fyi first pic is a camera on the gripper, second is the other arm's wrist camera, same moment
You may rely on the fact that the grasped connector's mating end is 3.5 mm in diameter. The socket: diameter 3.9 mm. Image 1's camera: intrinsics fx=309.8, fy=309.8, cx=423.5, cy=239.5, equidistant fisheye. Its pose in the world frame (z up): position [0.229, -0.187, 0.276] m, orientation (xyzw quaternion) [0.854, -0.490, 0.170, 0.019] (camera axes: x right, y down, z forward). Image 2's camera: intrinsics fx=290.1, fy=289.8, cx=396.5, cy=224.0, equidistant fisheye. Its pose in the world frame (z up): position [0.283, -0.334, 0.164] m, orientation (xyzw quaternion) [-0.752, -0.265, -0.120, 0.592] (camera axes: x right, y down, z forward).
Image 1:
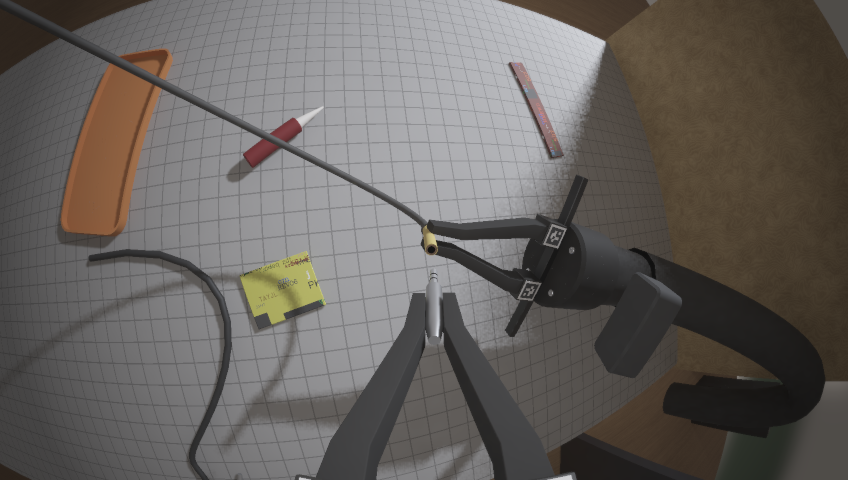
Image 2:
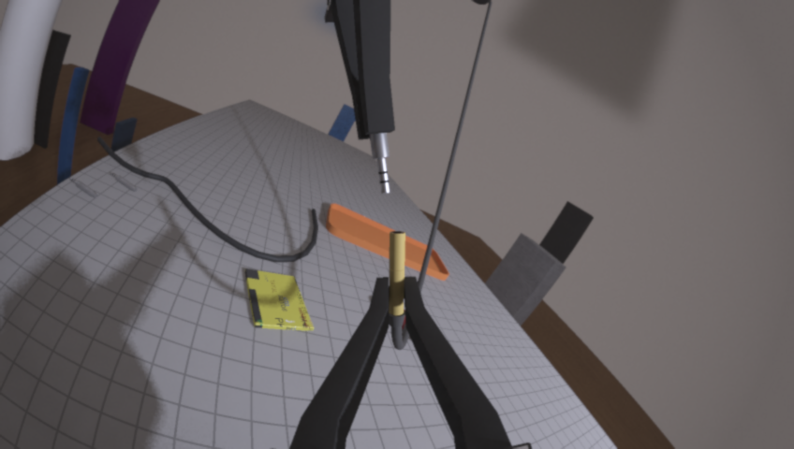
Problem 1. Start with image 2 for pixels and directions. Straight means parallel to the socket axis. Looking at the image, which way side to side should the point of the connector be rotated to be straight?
Left
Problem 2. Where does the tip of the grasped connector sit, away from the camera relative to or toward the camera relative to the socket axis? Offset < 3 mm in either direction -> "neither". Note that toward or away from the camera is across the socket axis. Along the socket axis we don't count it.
neither
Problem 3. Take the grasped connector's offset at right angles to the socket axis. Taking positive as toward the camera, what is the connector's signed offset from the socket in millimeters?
+2 mm
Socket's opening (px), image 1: (431, 249)
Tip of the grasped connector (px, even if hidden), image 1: (433, 271)
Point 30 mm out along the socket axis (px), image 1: (435, 274)
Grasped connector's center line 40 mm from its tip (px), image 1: (434, 329)
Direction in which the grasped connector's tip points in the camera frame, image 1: [0.02, -0.43, 0.90]
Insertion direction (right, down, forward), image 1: [-0.04, -0.30, 0.95]
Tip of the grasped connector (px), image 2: (385, 193)
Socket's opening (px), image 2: (397, 232)
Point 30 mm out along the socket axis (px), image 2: (398, 157)
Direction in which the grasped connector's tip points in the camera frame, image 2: [0.13, 0.98, 0.16]
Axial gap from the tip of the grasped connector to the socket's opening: 16 mm
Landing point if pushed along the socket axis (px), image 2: (385, 233)
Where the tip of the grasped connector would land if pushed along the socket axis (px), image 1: (431, 259)
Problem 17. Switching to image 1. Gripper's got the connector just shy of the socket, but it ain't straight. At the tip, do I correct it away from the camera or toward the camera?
Away
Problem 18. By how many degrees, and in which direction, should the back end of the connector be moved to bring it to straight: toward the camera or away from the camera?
7°, toward the camera
